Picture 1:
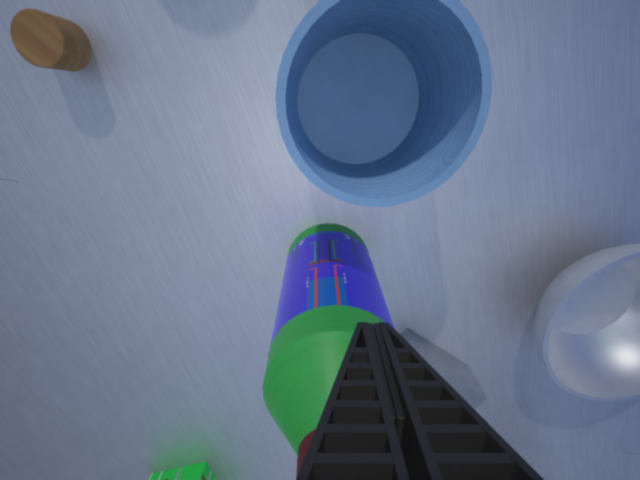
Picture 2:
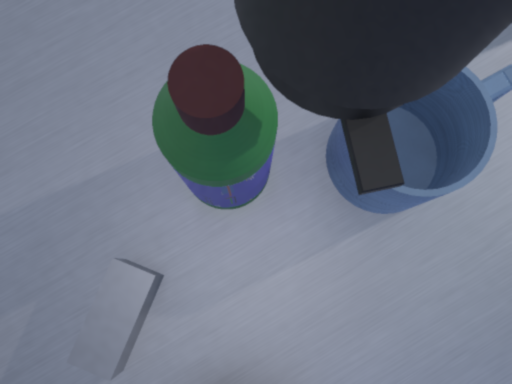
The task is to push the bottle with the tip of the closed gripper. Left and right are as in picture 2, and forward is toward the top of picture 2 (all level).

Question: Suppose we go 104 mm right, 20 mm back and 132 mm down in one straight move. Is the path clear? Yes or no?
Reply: No
